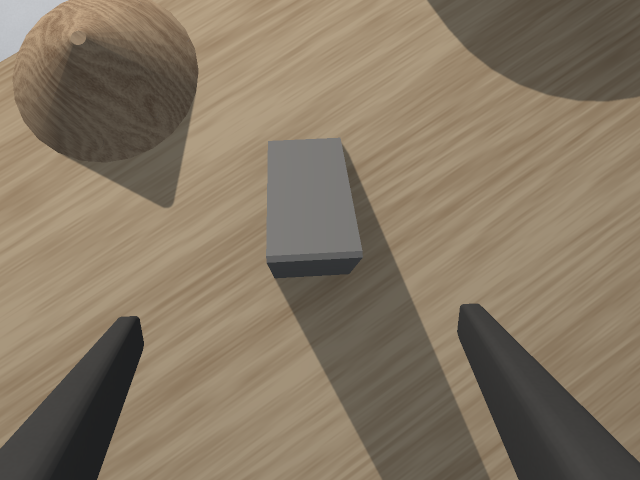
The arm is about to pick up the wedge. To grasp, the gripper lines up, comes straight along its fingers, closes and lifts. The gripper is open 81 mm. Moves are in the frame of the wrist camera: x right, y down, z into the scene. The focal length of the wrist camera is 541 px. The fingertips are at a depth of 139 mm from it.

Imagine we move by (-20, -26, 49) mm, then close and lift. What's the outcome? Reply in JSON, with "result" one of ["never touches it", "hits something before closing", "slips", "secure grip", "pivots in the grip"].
{"result": "secure grip"}

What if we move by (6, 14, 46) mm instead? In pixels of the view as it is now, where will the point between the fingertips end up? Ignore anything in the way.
(325, 345)
